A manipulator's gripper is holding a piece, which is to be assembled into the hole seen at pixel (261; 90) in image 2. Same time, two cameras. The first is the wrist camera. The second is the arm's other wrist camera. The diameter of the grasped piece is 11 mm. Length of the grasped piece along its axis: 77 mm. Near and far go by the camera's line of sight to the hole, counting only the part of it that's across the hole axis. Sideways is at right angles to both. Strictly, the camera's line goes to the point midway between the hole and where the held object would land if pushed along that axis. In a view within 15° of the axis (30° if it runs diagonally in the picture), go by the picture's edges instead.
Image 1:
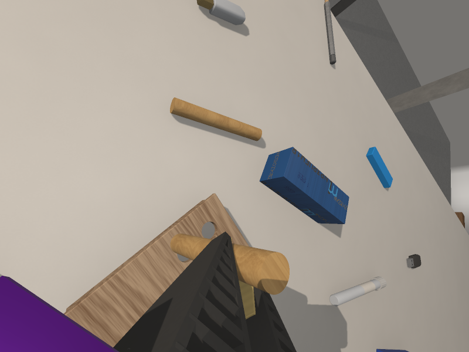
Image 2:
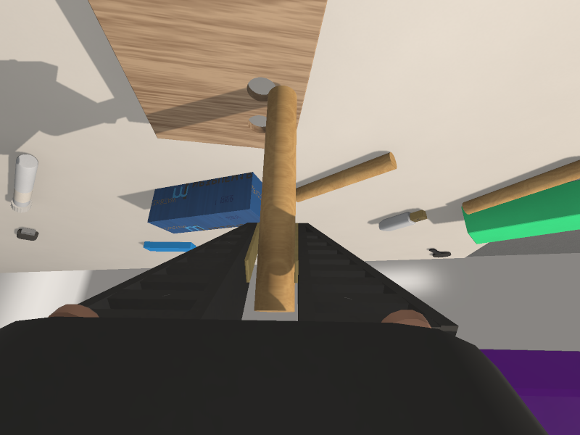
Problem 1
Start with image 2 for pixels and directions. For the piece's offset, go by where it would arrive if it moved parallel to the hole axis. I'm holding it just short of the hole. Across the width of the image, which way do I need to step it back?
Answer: To the left.

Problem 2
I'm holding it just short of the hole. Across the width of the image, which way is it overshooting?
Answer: To the right.

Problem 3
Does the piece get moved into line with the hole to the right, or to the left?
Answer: left
